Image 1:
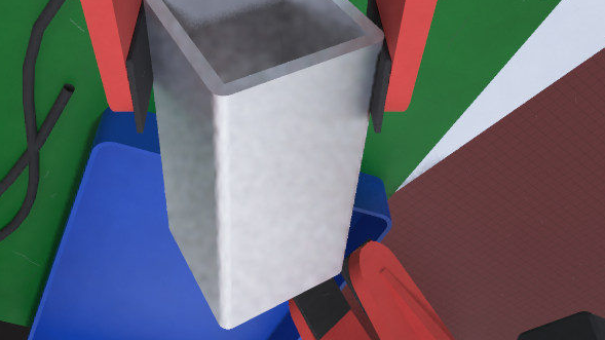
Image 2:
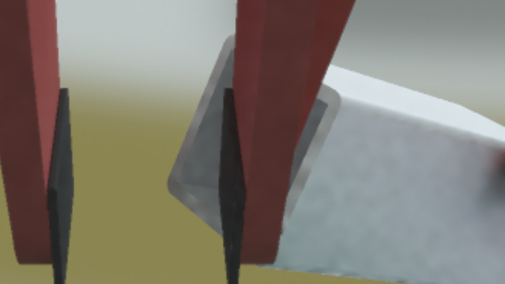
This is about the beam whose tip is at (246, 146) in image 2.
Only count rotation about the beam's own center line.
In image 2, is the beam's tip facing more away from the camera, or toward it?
Toward
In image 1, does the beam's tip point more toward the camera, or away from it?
Away
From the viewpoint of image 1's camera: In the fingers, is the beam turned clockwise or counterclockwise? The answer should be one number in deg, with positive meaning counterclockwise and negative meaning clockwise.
28.7
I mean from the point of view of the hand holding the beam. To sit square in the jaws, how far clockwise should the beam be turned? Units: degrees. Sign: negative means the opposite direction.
28.7
